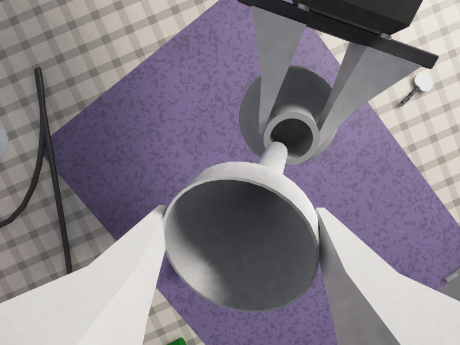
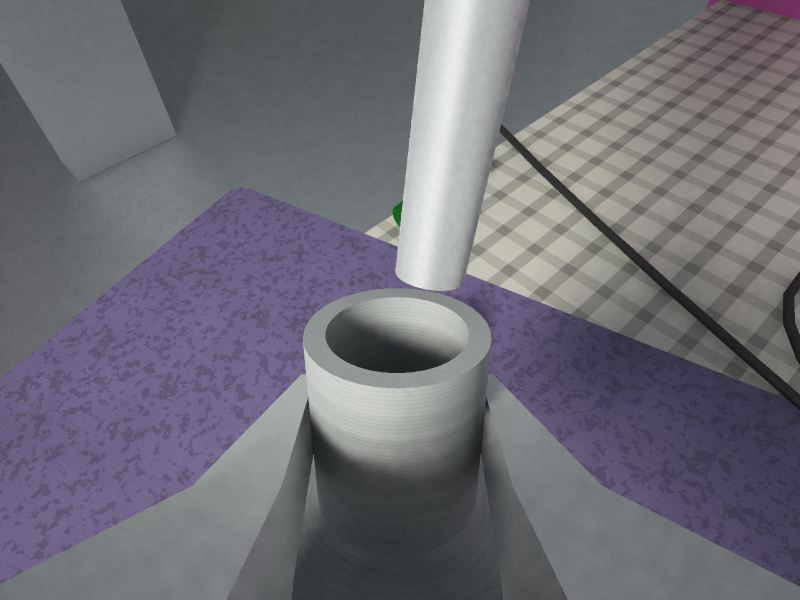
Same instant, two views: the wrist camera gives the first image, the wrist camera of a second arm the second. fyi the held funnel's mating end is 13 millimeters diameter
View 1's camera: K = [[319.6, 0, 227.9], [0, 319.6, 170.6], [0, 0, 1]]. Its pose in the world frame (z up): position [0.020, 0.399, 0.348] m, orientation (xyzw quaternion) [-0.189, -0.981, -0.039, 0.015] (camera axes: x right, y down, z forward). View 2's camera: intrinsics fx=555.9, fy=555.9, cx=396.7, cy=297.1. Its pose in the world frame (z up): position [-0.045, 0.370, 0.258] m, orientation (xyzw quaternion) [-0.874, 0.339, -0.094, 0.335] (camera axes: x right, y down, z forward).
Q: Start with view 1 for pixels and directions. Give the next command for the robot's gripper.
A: Tilt the held funnel's tail end 8° right, pivoting on its leading end. Shift the held funnel 7.4 mm right and 4.0 mm towards the camera. Then guide it straight in.
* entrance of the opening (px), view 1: (291, 139)
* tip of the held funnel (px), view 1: (276, 152)
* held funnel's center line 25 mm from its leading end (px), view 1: (268, 172)
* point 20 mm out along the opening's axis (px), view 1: (293, 153)
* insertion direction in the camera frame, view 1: [0.13, -0.39, 0.91]
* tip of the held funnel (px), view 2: (429, 275)
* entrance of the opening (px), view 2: (397, 330)
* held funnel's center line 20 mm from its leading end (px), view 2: (452, 139)
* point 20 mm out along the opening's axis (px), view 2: (397, 195)
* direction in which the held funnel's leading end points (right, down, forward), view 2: [-0.13, 0.90, 0.43]
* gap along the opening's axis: 5.4 mm
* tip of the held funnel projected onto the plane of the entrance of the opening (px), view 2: (428, 307)
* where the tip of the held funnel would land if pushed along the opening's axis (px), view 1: (276, 148)
